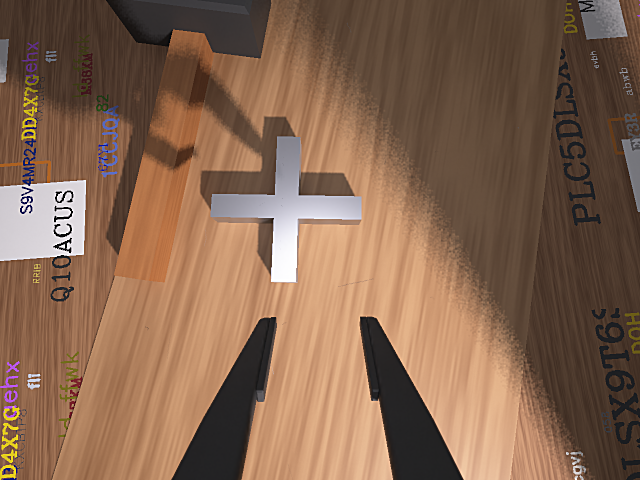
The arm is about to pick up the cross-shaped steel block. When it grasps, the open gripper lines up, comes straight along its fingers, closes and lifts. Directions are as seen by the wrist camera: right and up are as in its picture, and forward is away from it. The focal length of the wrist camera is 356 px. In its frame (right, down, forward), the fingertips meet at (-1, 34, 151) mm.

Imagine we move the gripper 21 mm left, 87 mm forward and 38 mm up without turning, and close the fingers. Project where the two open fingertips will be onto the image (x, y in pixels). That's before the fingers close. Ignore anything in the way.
(261, 234) and (314, 233)

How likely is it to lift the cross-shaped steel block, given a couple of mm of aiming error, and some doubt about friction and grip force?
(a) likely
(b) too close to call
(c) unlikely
a
